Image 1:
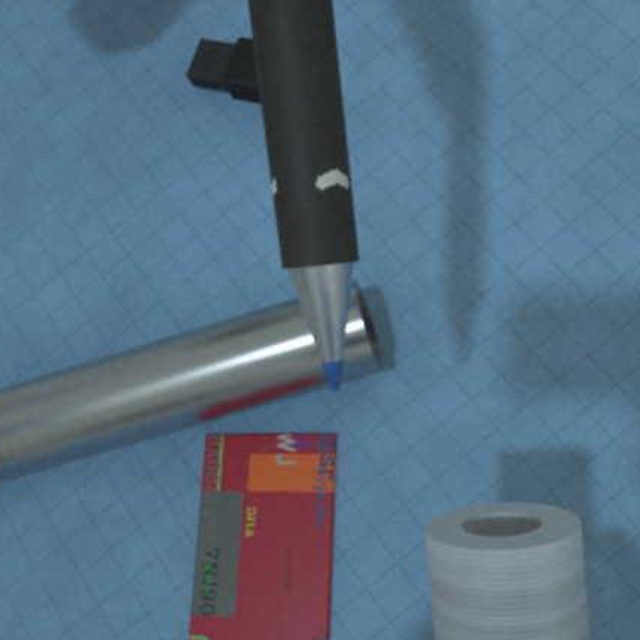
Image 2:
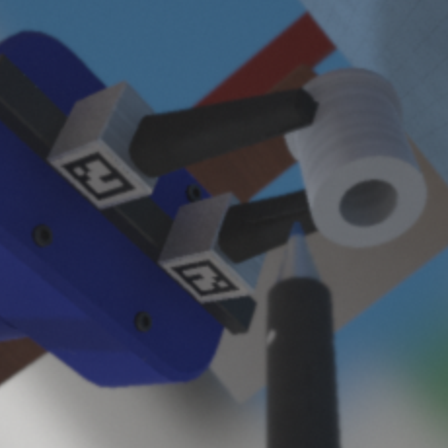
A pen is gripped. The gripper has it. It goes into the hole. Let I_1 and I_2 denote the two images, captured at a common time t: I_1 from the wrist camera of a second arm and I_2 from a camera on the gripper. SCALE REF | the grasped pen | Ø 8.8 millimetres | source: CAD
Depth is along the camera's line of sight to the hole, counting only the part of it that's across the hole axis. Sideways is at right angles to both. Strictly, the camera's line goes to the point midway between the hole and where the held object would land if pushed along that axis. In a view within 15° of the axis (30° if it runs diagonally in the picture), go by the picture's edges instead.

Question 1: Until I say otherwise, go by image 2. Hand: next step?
Swing the pen's rear end 7.2° right and 2.8° towards the camera, pivoting on its leading end. Move the pen 11 mm right and 16 mm away from the camera. Then guide it straight in.
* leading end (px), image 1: x=335, y=390
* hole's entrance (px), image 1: x=501, y=523
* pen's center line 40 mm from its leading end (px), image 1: x=292, y=22
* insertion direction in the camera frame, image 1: [0.09, 0.99, 0.07]
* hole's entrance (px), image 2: x=368, y=203
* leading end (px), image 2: x=297, y=224
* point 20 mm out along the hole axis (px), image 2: x=393, y=281
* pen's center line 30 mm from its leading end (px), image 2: x=301, y=389
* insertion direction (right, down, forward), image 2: [0.00, -0.70, 0.72]
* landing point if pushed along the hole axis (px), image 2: x=281, y=151
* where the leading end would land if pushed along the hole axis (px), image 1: x=351, y=548
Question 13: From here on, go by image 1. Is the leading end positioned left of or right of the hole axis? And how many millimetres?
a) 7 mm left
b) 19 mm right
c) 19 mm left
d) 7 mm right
c
